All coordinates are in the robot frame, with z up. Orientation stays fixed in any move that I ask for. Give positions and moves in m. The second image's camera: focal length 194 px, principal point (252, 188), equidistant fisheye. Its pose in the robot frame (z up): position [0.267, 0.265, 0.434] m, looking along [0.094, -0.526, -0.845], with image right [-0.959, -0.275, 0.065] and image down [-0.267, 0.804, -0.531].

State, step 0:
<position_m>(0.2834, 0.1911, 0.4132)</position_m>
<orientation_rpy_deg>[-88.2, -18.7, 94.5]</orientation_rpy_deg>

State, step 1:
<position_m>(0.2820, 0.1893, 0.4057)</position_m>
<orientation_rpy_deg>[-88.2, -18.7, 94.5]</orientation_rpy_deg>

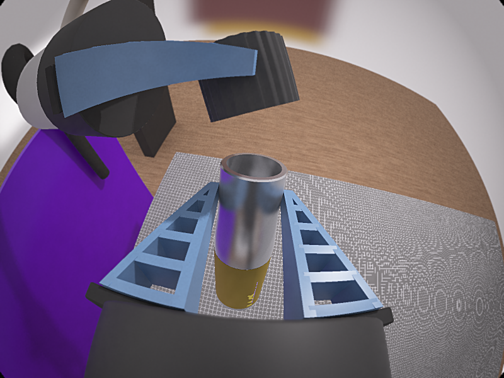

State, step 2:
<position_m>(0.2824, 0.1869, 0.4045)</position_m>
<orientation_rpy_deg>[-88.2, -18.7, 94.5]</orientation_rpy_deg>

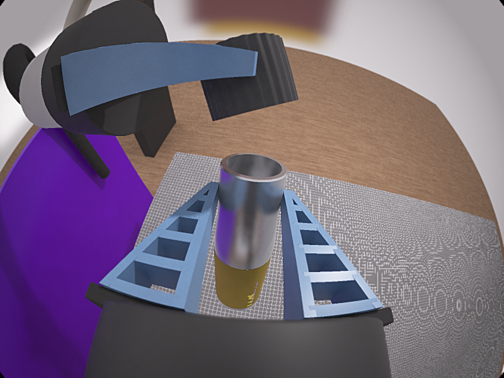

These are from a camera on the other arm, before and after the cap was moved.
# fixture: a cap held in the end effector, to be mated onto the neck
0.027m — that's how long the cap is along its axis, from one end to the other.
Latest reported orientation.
[-88.2, -18.7, 94.5]
